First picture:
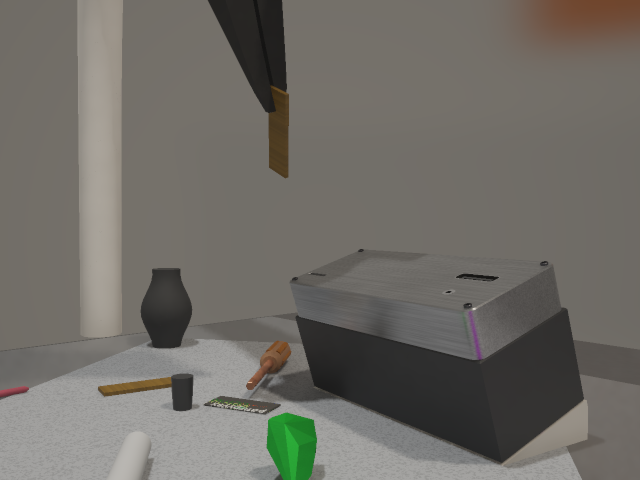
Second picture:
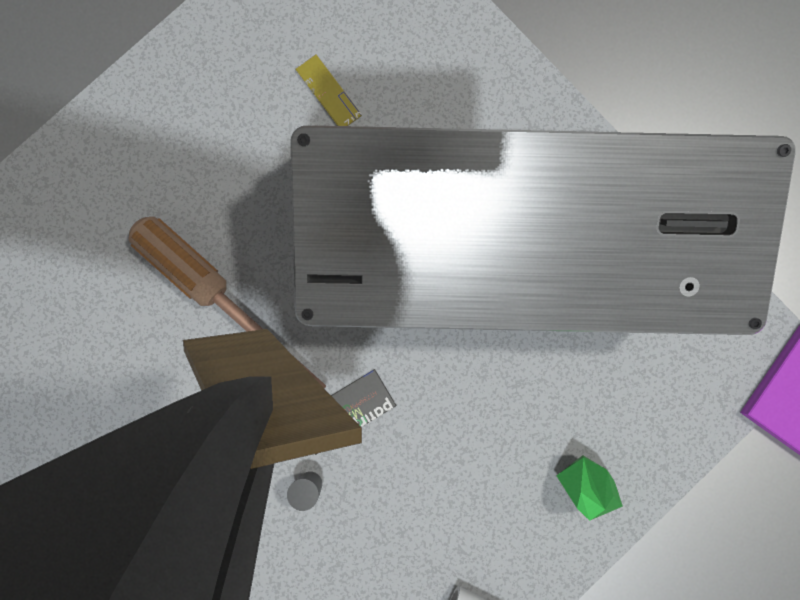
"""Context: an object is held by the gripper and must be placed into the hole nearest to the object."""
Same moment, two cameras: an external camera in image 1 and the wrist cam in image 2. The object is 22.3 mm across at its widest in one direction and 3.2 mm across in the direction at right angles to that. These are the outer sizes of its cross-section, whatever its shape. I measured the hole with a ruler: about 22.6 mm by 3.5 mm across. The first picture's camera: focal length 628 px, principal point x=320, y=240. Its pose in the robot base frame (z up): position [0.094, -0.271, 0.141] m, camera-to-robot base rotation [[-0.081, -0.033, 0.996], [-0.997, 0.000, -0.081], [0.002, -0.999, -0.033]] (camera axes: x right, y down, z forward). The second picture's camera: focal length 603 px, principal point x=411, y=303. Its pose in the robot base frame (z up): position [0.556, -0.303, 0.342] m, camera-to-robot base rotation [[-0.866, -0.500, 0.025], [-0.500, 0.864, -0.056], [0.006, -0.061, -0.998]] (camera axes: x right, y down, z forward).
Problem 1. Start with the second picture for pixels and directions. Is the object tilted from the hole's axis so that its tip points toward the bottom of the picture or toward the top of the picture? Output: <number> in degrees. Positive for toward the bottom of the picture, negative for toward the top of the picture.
0
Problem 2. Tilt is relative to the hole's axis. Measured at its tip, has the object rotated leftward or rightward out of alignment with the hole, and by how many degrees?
Leftward, 27°
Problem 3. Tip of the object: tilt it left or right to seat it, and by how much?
Right by 27°
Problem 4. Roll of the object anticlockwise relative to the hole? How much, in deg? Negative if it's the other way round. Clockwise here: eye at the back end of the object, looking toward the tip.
1
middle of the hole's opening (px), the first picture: x=317, y=274
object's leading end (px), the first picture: x=278, y=172
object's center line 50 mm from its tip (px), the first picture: x=278, y=113
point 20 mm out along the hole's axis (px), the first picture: x=311, y=250
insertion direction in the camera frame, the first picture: [0.25, 0.95, 0.20]
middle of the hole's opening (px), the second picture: x=334, y=279
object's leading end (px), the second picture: x=226, y=339
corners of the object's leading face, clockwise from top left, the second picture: x=182, y=339, x=266, y=328, x=267, y=339, x=183, y=351
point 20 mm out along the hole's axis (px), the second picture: x=327, y=290
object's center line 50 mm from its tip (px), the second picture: x=274, y=408
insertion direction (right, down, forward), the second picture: [0.00, -0.24, 0.97]
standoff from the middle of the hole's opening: 85 mm
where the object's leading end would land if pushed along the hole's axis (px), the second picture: x=288, y=276
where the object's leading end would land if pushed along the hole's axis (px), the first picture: x=305, y=272
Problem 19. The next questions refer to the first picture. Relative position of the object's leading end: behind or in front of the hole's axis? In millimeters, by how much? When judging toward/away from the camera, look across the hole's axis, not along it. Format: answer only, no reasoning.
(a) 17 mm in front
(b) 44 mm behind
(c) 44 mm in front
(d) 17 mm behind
d
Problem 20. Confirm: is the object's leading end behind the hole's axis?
yes
